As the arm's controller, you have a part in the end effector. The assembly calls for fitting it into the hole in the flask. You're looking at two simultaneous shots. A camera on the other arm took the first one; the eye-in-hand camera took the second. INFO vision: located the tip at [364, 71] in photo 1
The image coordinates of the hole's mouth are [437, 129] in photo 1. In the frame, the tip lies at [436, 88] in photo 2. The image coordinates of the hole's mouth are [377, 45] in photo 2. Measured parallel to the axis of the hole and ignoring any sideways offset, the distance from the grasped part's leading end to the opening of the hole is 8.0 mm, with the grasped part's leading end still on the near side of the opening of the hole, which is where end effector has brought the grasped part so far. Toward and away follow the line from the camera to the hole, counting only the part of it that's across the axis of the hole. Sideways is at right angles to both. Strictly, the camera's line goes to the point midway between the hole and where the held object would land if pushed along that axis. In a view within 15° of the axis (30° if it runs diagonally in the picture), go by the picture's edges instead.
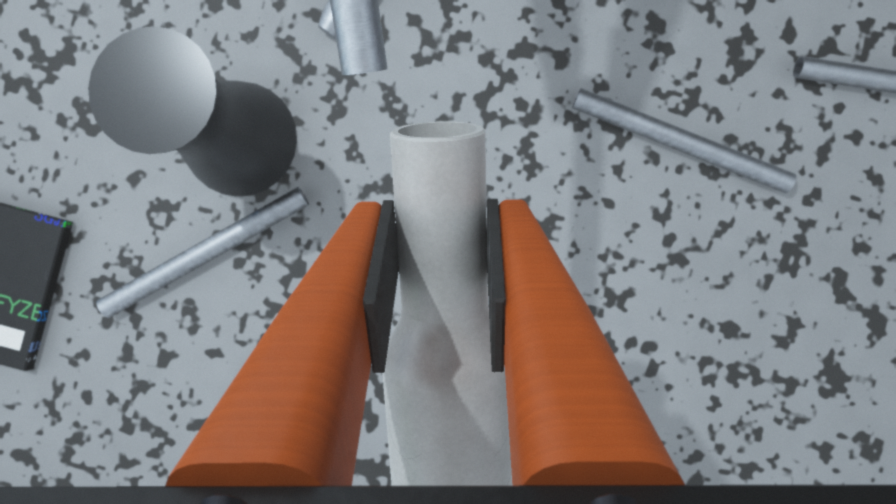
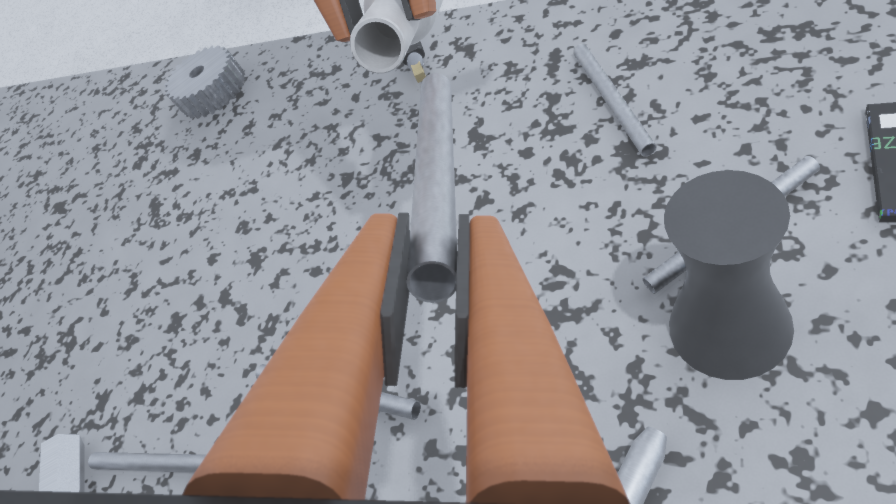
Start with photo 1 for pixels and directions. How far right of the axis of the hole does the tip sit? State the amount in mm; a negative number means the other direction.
-11.6
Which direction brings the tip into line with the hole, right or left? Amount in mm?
11.6 mm right
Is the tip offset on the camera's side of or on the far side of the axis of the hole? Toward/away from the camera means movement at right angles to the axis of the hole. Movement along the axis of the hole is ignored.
Far side
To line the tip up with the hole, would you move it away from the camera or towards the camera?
Towards
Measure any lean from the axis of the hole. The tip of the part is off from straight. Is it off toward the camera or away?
toward
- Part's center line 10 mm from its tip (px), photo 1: [355, 11]
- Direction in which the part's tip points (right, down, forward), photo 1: [0.11, 0.94, 0.32]
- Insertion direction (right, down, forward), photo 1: [0.03, 0.93, 0.36]
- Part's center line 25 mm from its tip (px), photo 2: [435, 125]
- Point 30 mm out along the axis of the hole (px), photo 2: [355, 82]
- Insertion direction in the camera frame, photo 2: [0.07, -0.55, 0.83]
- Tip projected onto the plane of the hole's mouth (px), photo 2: [438, 78]
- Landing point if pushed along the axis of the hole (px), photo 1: [368, 117]
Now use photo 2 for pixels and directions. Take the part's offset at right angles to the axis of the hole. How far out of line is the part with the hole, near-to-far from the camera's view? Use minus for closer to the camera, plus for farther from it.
+0.7 mm
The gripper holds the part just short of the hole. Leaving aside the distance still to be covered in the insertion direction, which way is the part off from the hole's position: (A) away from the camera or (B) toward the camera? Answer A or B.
A
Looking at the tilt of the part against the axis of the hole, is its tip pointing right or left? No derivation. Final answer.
Left
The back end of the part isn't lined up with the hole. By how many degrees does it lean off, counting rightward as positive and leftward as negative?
+4.9°
